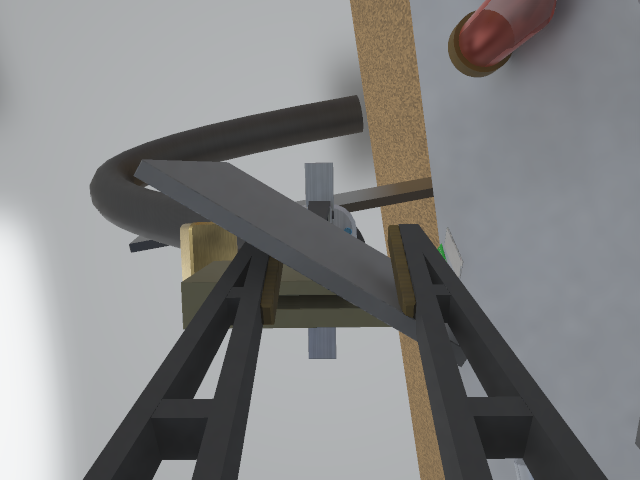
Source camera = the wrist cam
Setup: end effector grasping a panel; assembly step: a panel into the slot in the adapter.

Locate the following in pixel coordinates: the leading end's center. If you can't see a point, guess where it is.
(319, 222)
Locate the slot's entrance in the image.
(321, 301)
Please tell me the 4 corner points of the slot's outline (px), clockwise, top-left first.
(213, 296), (430, 293), (430, 307), (213, 310)
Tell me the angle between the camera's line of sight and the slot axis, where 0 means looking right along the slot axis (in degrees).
13°
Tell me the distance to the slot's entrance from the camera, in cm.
17.3 cm
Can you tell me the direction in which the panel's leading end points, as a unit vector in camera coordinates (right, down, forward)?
[0.04, -0.14, 0.99]
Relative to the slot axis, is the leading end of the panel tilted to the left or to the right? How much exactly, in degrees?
Right, 1°
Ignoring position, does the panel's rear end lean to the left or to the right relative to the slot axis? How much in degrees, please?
Left, 1°
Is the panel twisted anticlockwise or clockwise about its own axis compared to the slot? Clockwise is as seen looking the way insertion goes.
Clockwise
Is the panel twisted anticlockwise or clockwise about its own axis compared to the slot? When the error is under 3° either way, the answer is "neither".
Clockwise
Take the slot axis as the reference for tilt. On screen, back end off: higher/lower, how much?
Lower, 2°
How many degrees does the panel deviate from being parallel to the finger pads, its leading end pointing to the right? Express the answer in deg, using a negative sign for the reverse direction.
1
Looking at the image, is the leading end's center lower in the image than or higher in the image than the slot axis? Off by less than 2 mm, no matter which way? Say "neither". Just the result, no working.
Higher
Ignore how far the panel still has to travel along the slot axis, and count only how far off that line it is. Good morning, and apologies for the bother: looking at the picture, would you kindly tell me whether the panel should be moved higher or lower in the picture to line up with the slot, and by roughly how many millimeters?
Lower, by 25.3 mm
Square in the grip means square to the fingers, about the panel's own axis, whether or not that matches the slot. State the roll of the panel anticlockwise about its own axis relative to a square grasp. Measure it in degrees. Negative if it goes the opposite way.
-32
